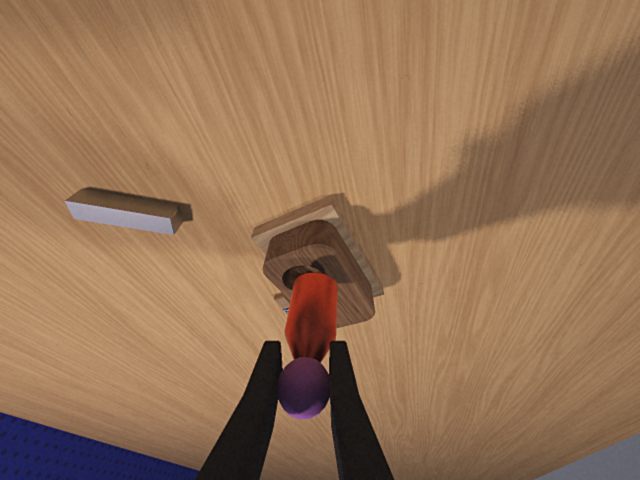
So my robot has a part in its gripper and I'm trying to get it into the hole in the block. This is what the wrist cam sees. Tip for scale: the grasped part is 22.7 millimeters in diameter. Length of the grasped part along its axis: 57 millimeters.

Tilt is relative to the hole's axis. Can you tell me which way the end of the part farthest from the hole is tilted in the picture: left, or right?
Left
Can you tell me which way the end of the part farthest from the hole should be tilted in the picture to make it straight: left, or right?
Right
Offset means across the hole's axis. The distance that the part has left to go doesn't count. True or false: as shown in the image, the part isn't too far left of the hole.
True
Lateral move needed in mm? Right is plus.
-6.7 mm
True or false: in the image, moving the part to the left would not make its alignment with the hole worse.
True
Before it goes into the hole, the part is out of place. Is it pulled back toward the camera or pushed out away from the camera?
Pulled back
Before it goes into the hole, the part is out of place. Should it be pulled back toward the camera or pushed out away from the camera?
Pushed out
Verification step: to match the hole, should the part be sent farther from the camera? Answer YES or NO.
YES
